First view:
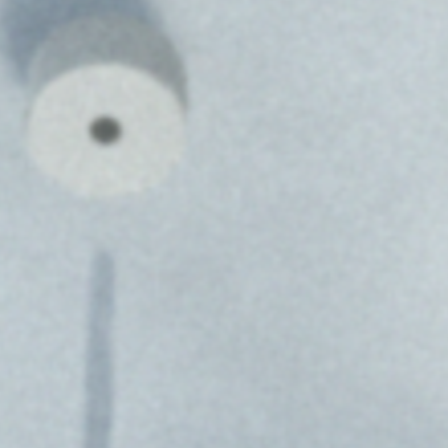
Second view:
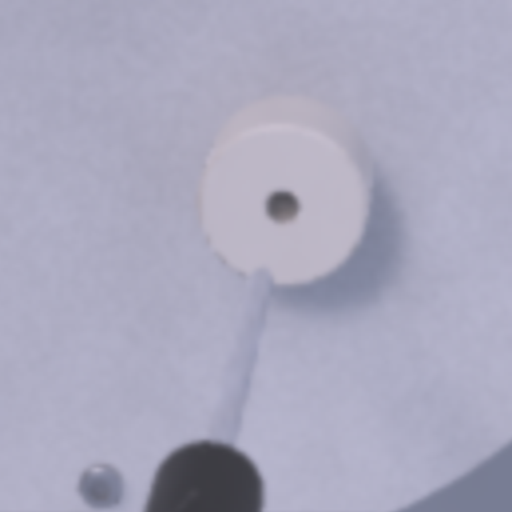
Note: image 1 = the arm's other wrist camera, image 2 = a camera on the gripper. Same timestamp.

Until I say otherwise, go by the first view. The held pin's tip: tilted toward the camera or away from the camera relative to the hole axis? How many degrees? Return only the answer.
1 degree away
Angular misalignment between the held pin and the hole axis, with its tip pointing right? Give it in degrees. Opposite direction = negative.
0
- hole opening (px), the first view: (105, 131)
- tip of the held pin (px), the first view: (102, 243)
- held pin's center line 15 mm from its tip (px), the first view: (99, 344)
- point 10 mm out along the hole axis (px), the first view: (103, 191)
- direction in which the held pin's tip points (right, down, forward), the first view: [-0.01, -0.48, 0.88]
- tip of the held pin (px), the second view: (264, 267)
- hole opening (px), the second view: (282, 207)
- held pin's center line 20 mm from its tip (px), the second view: (238, 371)
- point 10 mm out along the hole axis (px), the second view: (272, 249)
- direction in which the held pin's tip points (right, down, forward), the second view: [0.01, -0.34, 0.94]
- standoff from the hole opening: 16.7 mm
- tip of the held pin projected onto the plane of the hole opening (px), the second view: (281, 196)
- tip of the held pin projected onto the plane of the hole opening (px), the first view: (106, 140)
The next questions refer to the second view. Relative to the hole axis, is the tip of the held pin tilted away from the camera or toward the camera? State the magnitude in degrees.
1 degree toward
